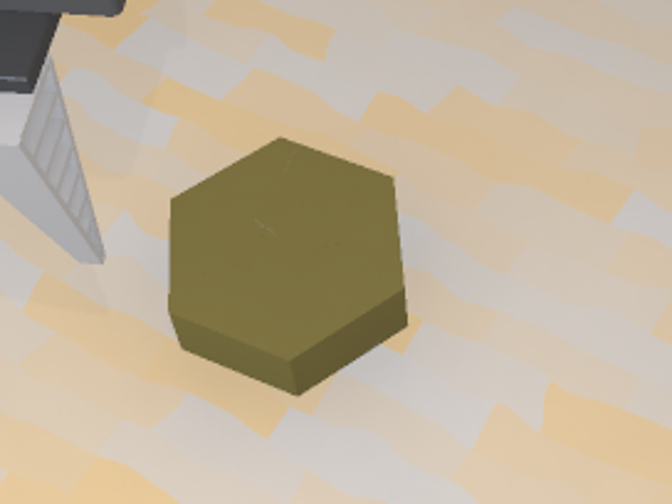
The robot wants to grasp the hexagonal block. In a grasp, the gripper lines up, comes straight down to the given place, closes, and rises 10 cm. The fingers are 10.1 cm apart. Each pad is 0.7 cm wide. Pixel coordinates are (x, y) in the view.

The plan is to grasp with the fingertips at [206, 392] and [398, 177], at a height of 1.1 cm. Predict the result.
It's held firmly, and lifts cleanly.
